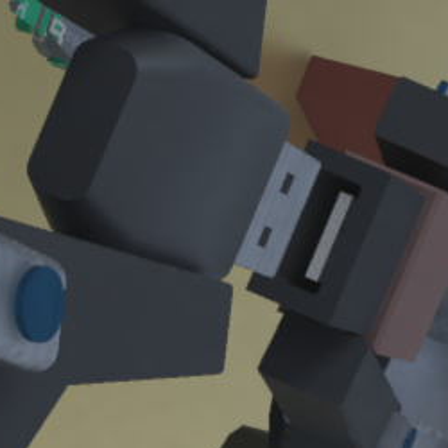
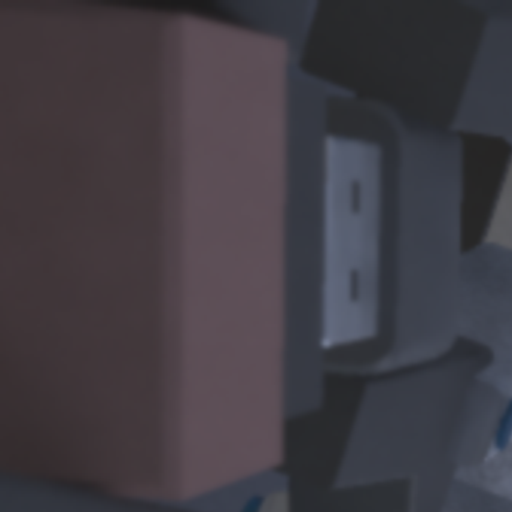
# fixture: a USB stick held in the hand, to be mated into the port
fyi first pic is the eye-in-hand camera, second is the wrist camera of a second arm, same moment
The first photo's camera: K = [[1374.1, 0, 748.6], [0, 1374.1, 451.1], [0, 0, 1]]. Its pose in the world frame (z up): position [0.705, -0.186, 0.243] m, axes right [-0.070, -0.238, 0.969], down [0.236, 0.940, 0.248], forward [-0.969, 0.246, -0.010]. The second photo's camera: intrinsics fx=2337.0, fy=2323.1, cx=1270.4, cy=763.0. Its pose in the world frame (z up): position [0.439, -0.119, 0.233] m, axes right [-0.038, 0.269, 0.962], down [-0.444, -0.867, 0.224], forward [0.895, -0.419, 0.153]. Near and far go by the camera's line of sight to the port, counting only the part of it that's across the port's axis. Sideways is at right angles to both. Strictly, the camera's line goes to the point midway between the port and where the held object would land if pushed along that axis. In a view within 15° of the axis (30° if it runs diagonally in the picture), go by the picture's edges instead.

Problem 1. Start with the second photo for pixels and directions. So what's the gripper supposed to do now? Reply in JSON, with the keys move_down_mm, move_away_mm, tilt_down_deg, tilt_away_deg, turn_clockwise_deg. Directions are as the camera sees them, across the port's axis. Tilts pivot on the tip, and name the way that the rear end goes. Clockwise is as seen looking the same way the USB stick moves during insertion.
{"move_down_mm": -0.1, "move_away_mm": 0.0, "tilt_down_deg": 0, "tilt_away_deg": 0, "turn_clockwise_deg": 0}
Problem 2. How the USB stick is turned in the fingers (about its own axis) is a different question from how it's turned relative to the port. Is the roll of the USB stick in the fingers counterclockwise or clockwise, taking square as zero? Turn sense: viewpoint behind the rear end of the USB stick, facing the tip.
clockwise
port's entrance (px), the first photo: (318, 231)
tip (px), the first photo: (277, 212)
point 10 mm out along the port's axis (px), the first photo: (281, 215)
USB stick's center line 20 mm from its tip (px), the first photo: (183, 167)
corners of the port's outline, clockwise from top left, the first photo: (320, 167), (363, 185), (316, 296), (273, 277)
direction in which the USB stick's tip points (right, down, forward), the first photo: [0.04, 0.01, 1.00]
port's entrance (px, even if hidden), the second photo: (230, 239)
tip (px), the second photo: (289, 238)
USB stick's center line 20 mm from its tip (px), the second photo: (372, 235)
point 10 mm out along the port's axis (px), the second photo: (282, 237)
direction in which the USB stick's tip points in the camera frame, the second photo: [0.13, 0.23, -0.97]
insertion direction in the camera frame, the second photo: [0.13, 0.23, -0.96]
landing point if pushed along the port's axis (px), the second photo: (231, 240)
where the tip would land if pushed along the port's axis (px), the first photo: (319, 231)
